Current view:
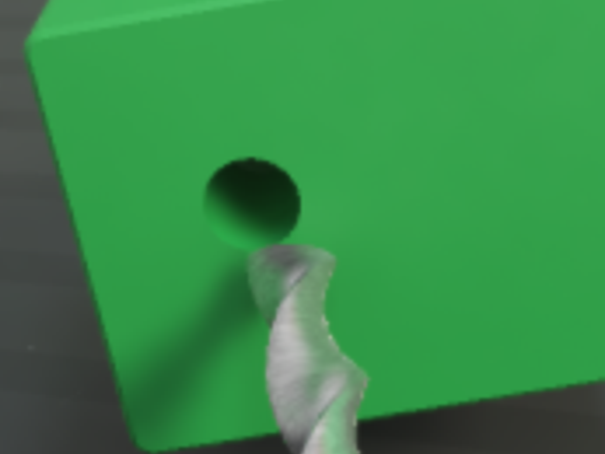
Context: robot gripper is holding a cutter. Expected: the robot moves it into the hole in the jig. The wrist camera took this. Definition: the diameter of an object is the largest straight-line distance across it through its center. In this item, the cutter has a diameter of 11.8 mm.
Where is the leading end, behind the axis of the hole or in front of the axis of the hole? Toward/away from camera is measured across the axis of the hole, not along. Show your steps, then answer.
Leading end at (291, 261), hole at (252, 204)
Gap along the axis ≈ 2.2 mm
Pushed straight in, it lands at (291, 255)
Its miss has a component of 46.7 px away from the viewer
Scale that way ≈ 7.15 px/mm
Offset = 46.7 / 7.15 = 6.5 mm
Answer: Behind
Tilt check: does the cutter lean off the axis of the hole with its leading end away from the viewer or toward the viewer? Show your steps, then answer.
If it were straight, the cutter would be seen about 23° from end-on
It's seen about 28° from end-on
Its tail end leans 28 - 23 = 5° away from the viewer, so its leading end points toward the viewer
Answer: Toward
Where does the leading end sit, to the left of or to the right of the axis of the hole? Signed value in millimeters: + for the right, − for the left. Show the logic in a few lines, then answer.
Leading end at (291, 261), hole at (252, 204)
Gap along the axis ≈ 2.2 mm
Pushed straight in, it lands at (291, 255)
Its miss has a component of 43.7 px to the right
Scale that way ≈ 7.7 px/mm
Offset = 43.7 / 7.7 = 5.7 mm
Answer: +5.7
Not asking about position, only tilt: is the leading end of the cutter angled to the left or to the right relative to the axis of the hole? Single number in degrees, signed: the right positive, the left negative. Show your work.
Leading end at (291, 261)
30 mm back along its center line: (317, 380)
If it were straight, that would be at (284, 362)
The difference has a component of 34.0 px to the right
At about 8.63 px/mm, that's 34.0 / 8.63 = 3.9 mm
Its tail end leans asin(3.9 / 30) = 7° that way, so its leading end points to the left
Answer: -7
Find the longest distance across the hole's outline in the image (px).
99
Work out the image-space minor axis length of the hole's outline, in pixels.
91
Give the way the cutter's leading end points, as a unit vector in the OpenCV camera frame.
[-0.17, -0.56, 0.81]
